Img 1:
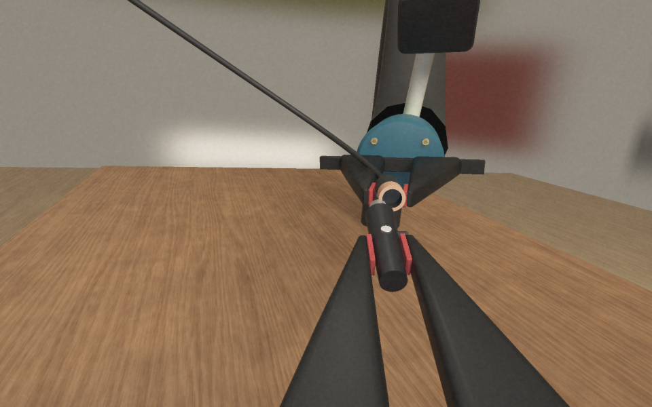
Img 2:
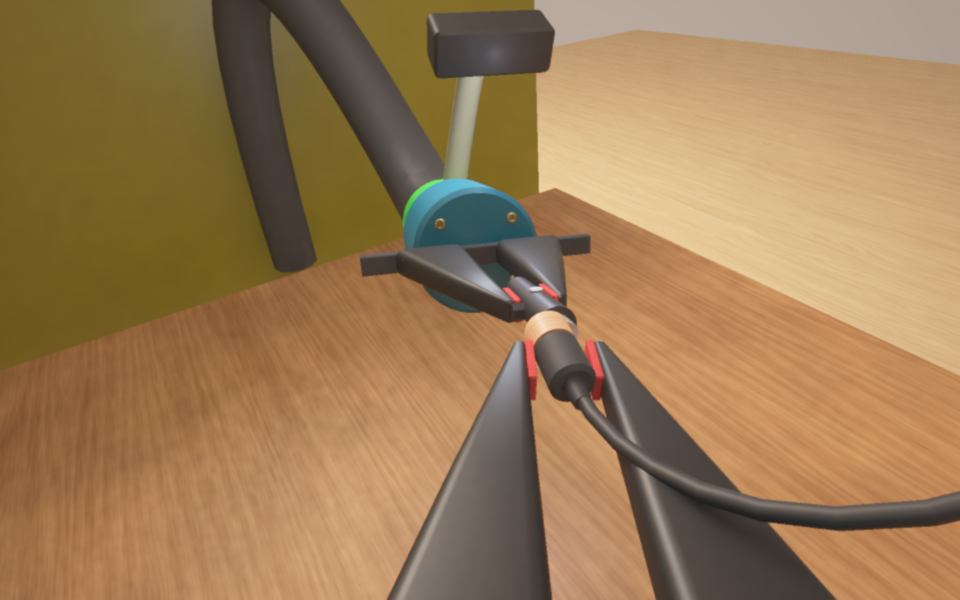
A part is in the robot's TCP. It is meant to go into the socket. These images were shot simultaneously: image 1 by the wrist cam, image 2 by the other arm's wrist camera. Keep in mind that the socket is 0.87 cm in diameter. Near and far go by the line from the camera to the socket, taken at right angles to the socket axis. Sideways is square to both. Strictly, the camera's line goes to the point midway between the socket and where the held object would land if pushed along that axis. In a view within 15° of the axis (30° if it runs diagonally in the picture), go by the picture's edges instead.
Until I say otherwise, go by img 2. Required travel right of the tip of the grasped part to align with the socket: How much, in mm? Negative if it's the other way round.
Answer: -4.2
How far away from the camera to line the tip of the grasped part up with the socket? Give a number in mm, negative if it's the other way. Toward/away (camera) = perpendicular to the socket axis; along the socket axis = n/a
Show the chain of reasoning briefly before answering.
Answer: Img 2: tip at [566, 334], socket at [545, 329]
Img 1: tip at [377, 206], socket at [392, 198]
Let g be the gap along the axis, d the offset away from img 2's camera, and s the offset to the right in img 2
s ≈ 4.2 mm
In img 2 it looks -3.8 mm out along the axis: 0.62 g - 0.78 d + 0.02 s = -3.8
In img 1 it looks 0.7 mm out along the axis: 0.29 g + 0.6 d - 0.75 s = 0.7
Solving: g = 1.1 mm, d = 5.9 mm
Final answer: -5.9
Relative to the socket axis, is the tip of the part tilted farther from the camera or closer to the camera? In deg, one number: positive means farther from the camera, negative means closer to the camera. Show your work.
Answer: Tip at [566, 334]
30 mm back along its center line: [533, 304]
If it were straight, that would be at [536, 282]
The difference has a component of 16.1 px farther from the camera
At about 2.53 px/mm, that's 16.1 / 2.53 = 6.4 mm
Its rear end leans asin(6.4 / 30) = 12° that way, so its tip points closer to the camera
Final answer: -12
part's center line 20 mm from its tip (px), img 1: [383, 232]
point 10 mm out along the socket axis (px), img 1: [395, 205]
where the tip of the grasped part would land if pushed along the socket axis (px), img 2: [567, 337]
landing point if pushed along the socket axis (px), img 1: [377, 205]
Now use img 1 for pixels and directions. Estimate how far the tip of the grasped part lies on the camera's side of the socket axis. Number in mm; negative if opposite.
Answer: -0.9
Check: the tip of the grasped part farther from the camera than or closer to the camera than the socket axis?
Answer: farther
